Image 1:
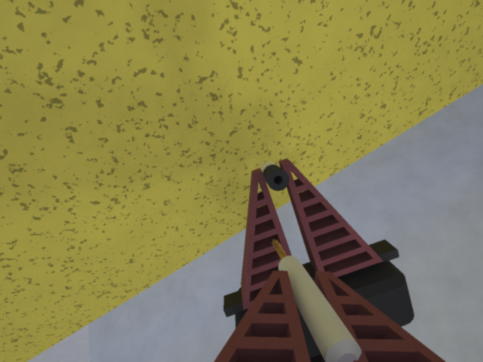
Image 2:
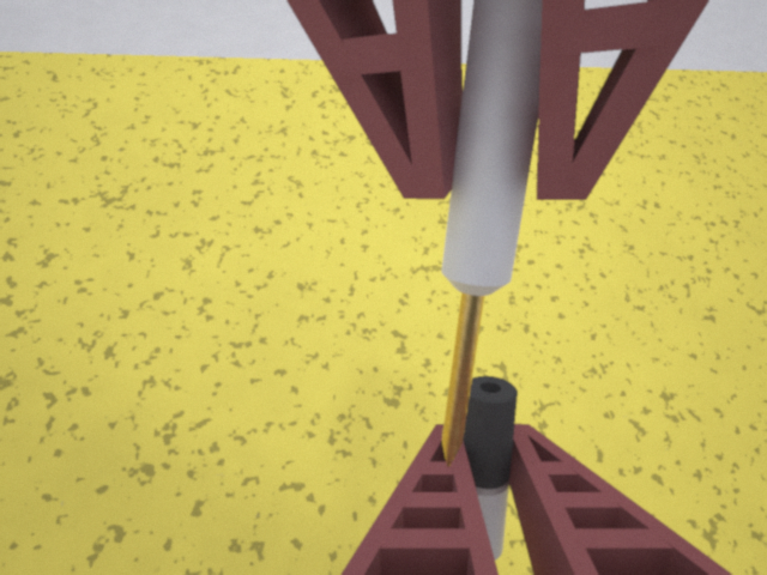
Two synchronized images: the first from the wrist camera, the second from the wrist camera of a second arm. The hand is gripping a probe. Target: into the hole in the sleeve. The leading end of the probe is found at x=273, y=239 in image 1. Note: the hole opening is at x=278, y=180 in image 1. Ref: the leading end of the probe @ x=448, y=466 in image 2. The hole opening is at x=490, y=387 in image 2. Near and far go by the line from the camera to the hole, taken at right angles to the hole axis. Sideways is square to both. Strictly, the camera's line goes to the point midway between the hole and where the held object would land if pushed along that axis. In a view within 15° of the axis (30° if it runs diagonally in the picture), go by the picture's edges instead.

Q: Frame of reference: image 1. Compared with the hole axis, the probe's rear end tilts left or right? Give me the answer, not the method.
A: Right
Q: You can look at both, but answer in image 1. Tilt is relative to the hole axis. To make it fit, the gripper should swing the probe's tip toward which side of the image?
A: Right
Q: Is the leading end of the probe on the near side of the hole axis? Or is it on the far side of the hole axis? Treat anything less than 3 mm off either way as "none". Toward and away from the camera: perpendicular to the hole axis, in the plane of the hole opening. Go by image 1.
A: Far side
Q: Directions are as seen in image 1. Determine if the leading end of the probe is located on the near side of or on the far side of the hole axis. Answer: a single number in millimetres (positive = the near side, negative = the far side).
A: -25
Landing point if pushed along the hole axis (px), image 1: x=272, y=238
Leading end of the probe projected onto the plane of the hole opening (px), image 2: x=447, y=476
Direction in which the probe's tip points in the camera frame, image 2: [-0.08, 0.94, 0.33]
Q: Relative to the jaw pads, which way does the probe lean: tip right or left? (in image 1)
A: Left
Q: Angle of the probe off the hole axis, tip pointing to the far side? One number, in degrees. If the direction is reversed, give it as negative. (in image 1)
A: -2
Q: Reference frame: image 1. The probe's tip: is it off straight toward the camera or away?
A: Toward, by 2°.
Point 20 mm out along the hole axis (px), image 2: x=497, y=298
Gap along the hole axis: 2 mm
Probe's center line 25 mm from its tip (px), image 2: x=469, y=317
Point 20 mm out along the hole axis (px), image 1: x=285, y=187
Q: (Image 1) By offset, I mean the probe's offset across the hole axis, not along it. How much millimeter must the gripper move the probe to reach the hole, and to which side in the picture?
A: 17 mm to the right
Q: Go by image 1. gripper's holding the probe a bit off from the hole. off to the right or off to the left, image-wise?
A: to the left
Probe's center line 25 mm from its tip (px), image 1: x=285, y=259
